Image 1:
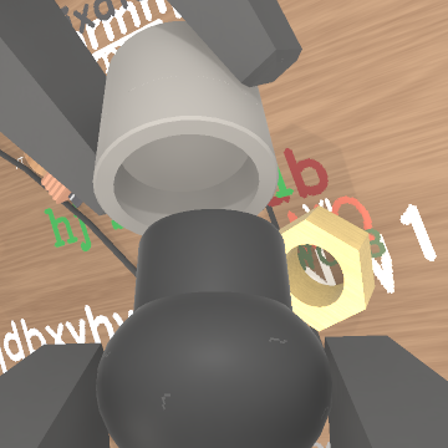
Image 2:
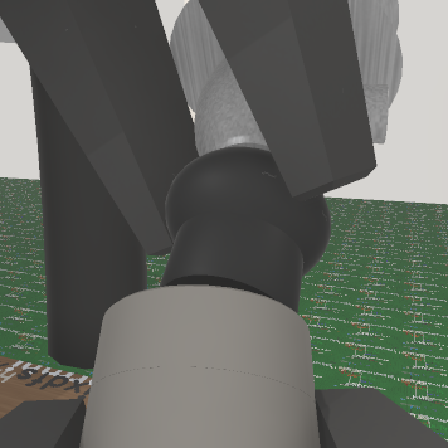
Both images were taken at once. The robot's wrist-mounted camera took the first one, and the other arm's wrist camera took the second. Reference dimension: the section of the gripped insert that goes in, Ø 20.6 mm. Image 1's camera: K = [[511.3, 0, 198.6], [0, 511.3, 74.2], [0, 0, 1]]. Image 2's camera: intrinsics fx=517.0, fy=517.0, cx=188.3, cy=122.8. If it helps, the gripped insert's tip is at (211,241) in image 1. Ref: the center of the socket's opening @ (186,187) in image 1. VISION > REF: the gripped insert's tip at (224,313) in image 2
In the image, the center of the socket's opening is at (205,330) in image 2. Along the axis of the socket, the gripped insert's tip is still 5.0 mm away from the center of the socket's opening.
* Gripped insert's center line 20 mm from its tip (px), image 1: (214,405)
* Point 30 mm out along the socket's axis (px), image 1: (201,427)
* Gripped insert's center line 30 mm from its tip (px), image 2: (257,166)
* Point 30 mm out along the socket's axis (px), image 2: (213,154)
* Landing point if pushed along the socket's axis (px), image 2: (223,349)
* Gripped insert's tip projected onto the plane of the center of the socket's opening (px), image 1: (208,212)

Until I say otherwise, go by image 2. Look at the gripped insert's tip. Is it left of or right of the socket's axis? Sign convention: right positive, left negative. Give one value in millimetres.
+2.6

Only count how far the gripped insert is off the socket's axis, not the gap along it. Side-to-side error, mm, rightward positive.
2.6 mm

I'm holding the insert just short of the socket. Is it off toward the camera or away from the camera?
It's off away from the camera.

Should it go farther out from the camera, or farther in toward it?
Farther in toward the camera, 6.3 mm.

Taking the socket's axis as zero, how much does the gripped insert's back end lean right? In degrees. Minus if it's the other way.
+10.8

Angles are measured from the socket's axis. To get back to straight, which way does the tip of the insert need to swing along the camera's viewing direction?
Away from the camera

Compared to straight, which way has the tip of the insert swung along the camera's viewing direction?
Toward the camera

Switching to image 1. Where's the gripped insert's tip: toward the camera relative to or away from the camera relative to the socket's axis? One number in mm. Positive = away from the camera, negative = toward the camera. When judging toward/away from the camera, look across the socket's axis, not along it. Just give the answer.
+6.1
